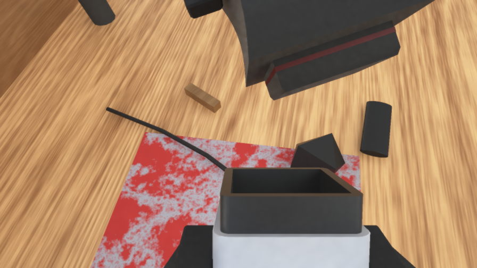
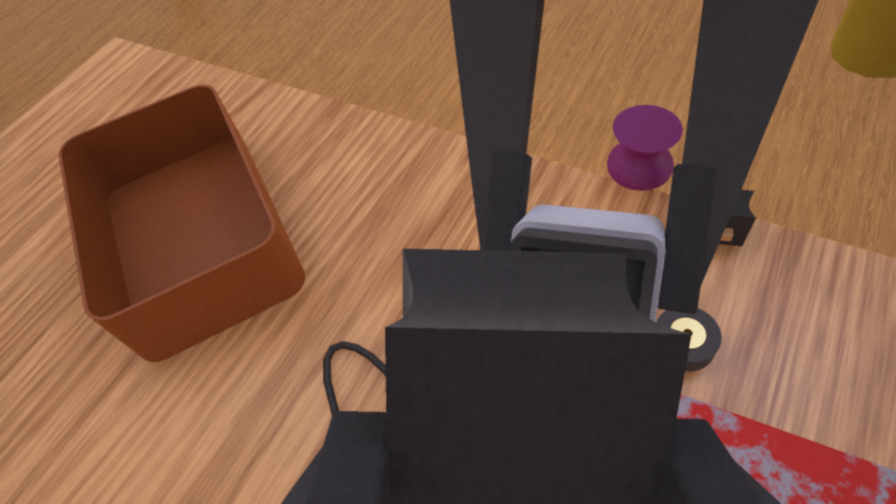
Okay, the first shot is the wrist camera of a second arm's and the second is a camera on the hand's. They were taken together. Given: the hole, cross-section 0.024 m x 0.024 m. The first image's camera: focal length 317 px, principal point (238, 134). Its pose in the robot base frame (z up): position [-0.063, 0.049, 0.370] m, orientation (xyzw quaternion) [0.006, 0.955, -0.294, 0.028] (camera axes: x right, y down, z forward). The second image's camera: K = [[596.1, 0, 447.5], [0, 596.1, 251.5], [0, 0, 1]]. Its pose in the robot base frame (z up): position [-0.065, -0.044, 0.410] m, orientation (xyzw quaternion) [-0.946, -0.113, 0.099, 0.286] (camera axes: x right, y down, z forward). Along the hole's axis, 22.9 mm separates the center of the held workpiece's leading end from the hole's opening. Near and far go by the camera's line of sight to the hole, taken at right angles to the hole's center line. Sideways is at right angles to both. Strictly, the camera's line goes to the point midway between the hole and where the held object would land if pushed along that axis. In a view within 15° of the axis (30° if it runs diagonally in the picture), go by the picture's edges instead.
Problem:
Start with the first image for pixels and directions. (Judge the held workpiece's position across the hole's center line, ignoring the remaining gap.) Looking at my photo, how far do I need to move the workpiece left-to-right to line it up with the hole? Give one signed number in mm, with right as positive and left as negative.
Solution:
-9.4 mm
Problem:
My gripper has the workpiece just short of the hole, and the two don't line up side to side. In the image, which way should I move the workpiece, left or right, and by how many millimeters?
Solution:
Left, 9.4 mm
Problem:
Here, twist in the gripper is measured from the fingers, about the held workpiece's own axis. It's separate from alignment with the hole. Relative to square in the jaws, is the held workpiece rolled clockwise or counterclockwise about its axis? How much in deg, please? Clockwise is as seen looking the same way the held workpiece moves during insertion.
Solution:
0°
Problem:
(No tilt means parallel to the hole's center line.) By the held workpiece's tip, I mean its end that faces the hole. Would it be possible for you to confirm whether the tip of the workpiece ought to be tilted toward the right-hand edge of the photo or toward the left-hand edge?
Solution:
It ought to be tilted toward the left-hand edge.
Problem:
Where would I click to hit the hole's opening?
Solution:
(282, 179)
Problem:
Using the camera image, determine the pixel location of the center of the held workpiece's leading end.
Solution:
(326, 81)
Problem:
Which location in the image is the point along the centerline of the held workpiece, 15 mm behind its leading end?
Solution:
(305, 18)
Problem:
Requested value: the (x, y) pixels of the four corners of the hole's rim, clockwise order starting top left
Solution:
(232, 169), (320, 169), (351, 193), (230, 193)
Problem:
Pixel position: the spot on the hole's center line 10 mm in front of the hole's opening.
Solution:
(283, 137)
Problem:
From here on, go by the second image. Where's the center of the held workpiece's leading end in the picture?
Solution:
(503, 344)
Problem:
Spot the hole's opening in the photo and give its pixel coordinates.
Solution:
(575, 310)
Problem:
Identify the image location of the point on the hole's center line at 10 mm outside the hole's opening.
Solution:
(569, 329)
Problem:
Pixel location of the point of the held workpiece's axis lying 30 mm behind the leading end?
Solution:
(524, 462)
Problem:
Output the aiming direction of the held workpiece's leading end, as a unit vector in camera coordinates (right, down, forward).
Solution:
[0.00, -0.34, 0.94]
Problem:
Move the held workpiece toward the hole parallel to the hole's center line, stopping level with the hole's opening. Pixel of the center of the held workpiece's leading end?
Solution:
(529, 299)
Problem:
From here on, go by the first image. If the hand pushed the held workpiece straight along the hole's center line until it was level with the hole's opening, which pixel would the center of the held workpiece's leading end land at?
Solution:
(323, 180)
